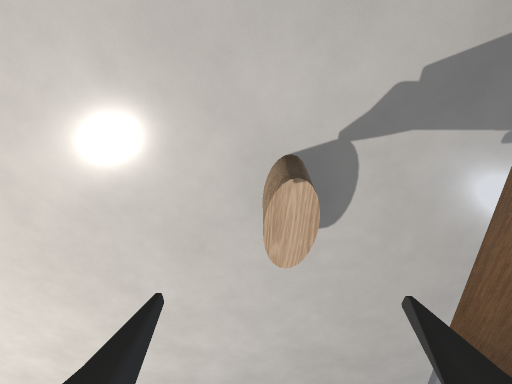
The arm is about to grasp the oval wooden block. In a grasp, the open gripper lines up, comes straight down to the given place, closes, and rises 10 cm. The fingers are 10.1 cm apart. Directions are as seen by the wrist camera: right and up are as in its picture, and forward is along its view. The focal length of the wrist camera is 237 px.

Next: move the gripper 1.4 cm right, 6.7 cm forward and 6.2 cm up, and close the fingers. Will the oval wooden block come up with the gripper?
No.

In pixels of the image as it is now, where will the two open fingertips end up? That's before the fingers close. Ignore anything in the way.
(220, 166) and (364, 167)

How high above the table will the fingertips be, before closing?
2.4 cm

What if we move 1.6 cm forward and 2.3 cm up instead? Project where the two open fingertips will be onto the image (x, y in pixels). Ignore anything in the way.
(176, 236) and (382, 237)

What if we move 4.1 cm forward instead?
(189, 266) and (360, 268)
